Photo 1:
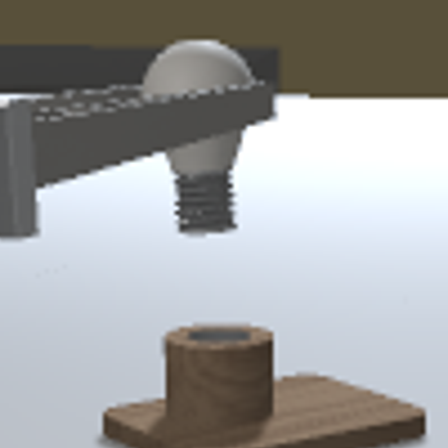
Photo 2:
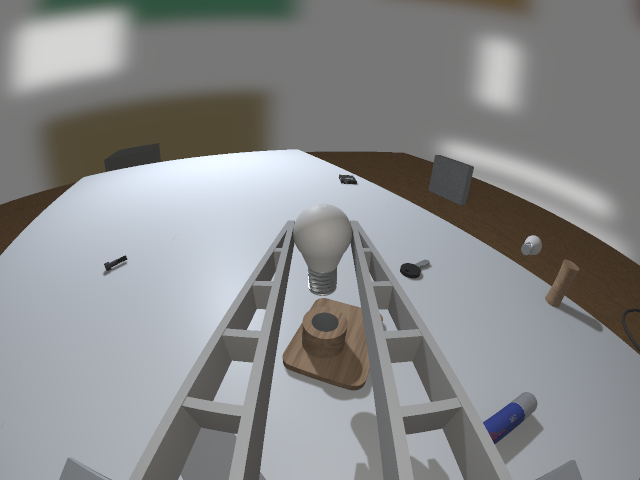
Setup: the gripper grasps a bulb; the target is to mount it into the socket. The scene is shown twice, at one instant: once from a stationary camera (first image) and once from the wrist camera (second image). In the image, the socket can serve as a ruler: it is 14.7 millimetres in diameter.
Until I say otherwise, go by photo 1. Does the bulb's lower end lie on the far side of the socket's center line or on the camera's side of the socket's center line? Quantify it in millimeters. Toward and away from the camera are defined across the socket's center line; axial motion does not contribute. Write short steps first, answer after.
Photo 1: lower end at [207, 229], socket at [219, 335]
Photo 2: lower end at [322, 287], socket at [325, 321]
Let g be the gap along the axis, d the offset away from photo 1's camera, and s the offset to the right in photo 1
s ≈ -2.4 mm
In photo 1 it looks 23.6 mm out along the axis: 0.97 g + 0.22 d = 23.6
In photo 2 it looks -3.1 mm across the axis (right is positive): -0.66 d + 0.75 s = -3.1
Solving: g = 23.9 mm, d = 2.0 mm
Final answer: far side, 2.0 mm

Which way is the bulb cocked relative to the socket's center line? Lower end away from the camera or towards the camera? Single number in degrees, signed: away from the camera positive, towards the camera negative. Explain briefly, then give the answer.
If it were straight, the bulb would be seen about 80° from end-on
It's seen about 82° from end-on
Its top leans 82 - 80 = 2° away from the camera, so its lower end points towards the camera
Final answer: -2
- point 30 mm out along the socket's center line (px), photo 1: [217, 203]
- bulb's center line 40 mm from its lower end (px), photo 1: [195, 50]
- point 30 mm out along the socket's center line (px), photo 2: [329, 277]
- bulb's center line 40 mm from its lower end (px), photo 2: [322, 210]
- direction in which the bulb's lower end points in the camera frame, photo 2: [0.00, 0.88, 0.48]
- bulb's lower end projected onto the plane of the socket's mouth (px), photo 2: [319, 321]
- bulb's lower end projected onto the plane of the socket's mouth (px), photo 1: [208, 334]

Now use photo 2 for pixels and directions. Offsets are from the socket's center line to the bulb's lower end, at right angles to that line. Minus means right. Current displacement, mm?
3.1 mm

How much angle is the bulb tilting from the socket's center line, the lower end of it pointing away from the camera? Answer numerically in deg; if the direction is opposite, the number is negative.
+1
